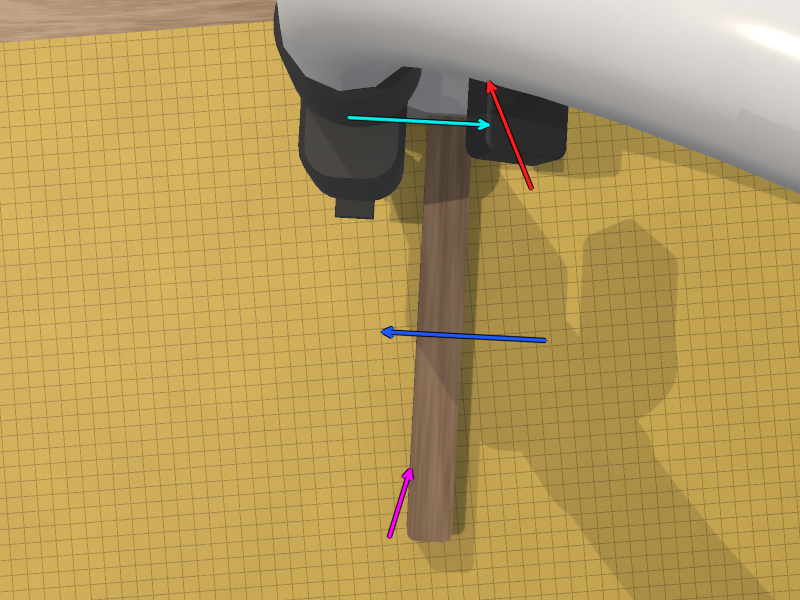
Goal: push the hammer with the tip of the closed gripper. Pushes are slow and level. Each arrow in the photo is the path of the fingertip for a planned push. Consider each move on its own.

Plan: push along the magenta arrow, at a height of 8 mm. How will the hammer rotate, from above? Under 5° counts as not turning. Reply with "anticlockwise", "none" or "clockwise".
none

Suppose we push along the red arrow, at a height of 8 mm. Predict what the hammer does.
It slides, and turns counterclockwise by about 25° (seen from above).

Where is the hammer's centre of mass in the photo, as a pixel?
[455, 124]
